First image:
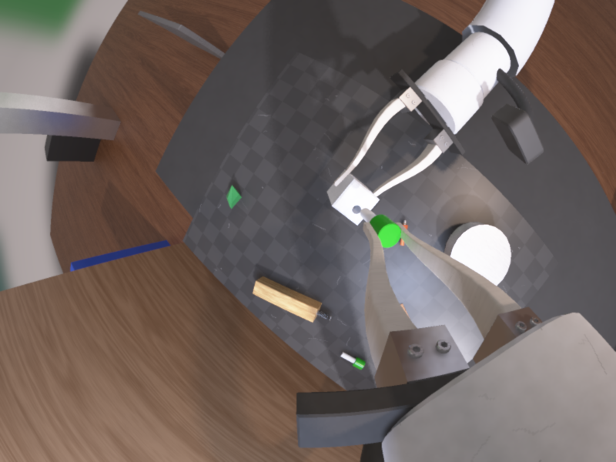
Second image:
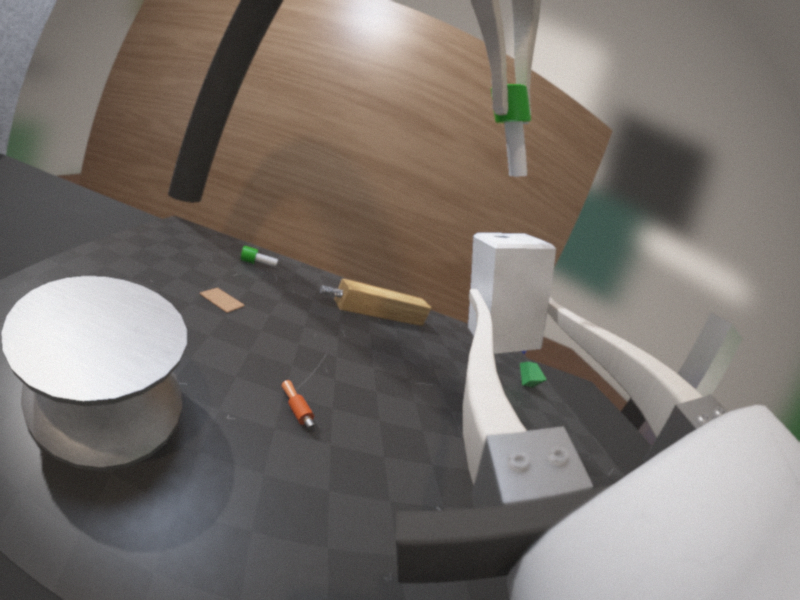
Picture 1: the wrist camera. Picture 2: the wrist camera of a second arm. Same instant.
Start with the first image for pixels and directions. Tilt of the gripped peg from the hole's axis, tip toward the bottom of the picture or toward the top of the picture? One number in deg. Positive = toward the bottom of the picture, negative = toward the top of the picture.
-1
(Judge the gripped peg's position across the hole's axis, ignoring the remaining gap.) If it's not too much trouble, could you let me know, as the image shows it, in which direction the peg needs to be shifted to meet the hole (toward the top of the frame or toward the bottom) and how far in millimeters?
Toward the bottom of the frame, 7 mm
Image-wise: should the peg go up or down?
Down
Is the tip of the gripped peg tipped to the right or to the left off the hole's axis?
left
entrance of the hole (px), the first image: (356, 209)
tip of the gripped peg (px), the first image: (364, 212)
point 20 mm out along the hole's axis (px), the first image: (361, 217)
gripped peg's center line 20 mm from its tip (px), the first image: (376, 223)
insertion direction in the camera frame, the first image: [-0.01, -0.40, 0.92]
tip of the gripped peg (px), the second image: (518, 175)
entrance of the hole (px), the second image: (501, 236)
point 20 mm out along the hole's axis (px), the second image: (503, 194)
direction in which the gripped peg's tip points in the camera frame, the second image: [0.15, 0.89, 0.44]
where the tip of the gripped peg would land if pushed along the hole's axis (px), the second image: (515, 239)
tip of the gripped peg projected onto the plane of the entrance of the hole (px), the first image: (357, 201)
